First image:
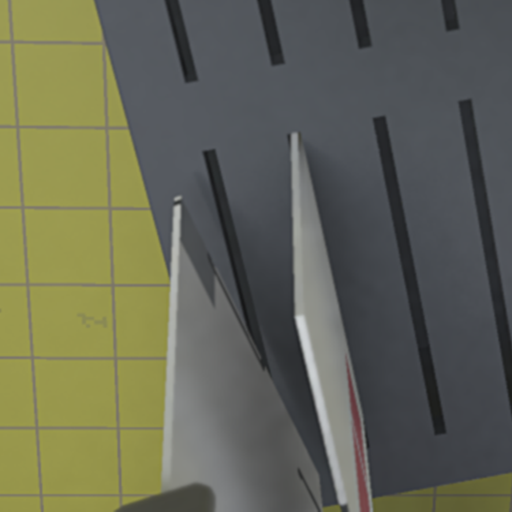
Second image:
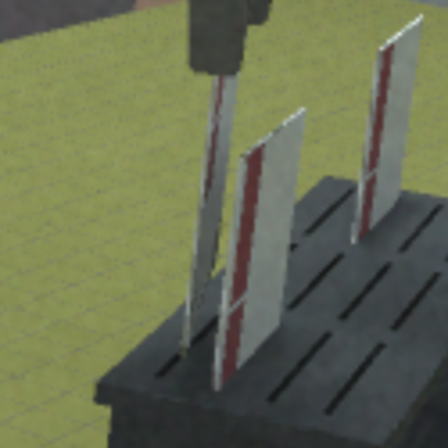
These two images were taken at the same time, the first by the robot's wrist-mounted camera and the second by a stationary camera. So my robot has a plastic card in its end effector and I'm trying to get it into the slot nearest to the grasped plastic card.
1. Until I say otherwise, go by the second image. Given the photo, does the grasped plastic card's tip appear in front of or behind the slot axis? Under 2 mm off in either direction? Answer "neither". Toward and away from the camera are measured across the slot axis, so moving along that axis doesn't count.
neither
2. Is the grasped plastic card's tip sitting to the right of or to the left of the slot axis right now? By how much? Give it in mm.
right, 0.3 mm
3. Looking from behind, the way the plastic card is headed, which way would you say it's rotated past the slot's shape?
Counterclockwise.
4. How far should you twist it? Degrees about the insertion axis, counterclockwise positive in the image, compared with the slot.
-9
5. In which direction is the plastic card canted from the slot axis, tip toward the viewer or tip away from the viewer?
away
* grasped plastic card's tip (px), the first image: (251, 344)
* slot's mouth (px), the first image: (249, 314)
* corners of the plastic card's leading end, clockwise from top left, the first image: (178, 205), (184, 203), (315, 467), (310, 469)
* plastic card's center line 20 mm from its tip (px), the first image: (255, 437)
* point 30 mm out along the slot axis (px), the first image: (244, 430)
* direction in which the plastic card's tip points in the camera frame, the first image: [-0.08, -0.45, 0.89]
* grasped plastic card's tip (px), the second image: (199, 306)
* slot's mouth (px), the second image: (193, 342)
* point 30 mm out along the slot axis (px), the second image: (208, 214)
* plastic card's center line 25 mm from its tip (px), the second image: (211, 203)
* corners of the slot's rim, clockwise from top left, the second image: (152, 376), (222, 310), (230, 312), (161, 378)
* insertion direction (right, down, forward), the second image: [-0.10, 0.97, 0.21]
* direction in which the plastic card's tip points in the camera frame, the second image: [-0.09, 0.94, 0.32]
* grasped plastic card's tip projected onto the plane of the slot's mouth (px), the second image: (194, 343)
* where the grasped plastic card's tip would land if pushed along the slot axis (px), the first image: (252, 314)
